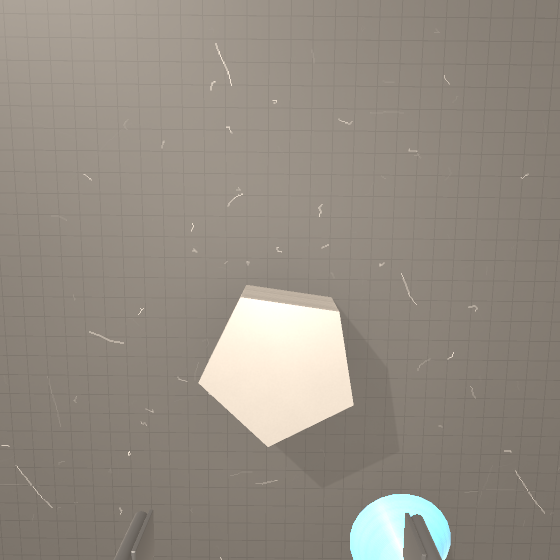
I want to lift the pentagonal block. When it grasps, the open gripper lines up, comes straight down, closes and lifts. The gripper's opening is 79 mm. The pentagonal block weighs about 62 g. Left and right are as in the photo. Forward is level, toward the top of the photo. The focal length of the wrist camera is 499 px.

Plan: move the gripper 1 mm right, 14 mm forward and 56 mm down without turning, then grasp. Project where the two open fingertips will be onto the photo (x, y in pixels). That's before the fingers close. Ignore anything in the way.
[187, 416] and [374, 418]

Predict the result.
It slips out as the fingers close.

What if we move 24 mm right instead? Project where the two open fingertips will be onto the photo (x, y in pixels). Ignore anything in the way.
[229, 531] and [479, 534]

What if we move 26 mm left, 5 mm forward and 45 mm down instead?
[117, 449] and [312, 451]

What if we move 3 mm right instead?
[162, 531] and [412, 534]

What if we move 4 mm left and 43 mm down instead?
[170, 462] and [367, 464]

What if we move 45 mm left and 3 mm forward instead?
[10, 523] and [259, 526]

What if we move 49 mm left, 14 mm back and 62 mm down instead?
[80, 468] and [258, 470]

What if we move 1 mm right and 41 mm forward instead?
[151, 409] and [410, 412]
